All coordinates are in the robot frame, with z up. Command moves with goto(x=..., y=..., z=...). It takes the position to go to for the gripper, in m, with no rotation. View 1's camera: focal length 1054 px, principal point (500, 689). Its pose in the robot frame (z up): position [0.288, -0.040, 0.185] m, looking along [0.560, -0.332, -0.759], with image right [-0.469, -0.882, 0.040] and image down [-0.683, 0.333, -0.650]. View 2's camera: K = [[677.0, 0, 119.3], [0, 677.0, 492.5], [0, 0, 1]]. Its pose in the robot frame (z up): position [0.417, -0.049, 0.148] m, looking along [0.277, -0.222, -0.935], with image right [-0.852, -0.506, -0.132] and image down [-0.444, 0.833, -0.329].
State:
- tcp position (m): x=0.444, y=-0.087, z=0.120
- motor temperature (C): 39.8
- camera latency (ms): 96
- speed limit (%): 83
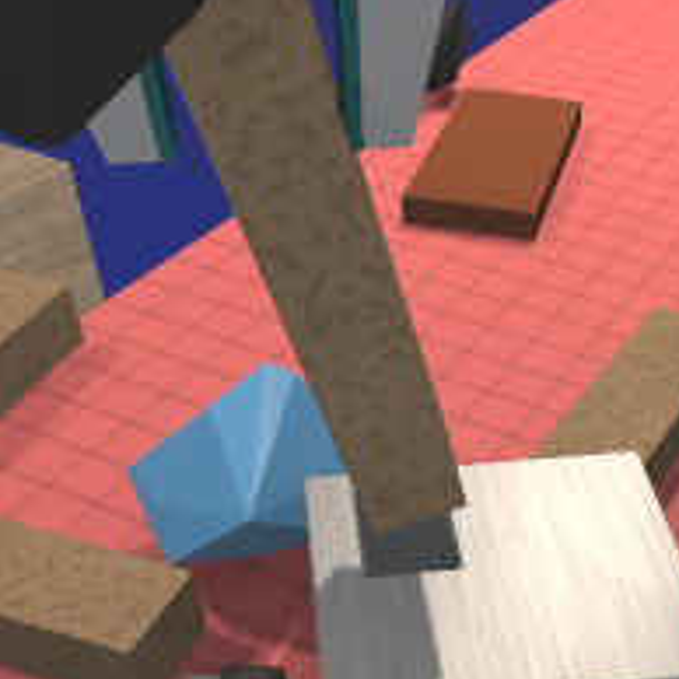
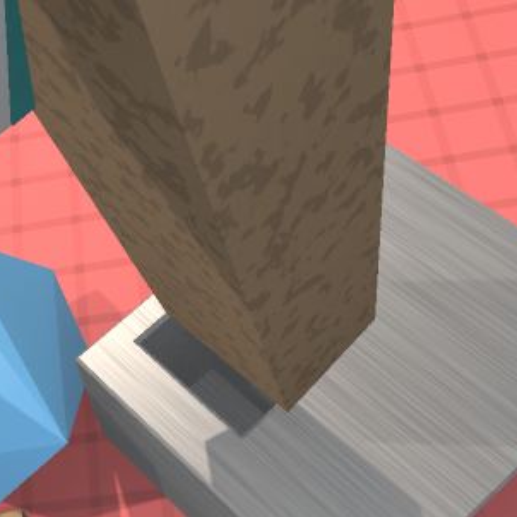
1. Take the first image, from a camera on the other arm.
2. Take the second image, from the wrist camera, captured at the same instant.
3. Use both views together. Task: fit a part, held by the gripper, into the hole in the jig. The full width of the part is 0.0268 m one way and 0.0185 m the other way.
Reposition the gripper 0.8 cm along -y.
goto(x=0.444, y=-0.095, z=0.120)
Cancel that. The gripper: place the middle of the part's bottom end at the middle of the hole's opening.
goto(x=0.451, y=-0.089, z=0.101)
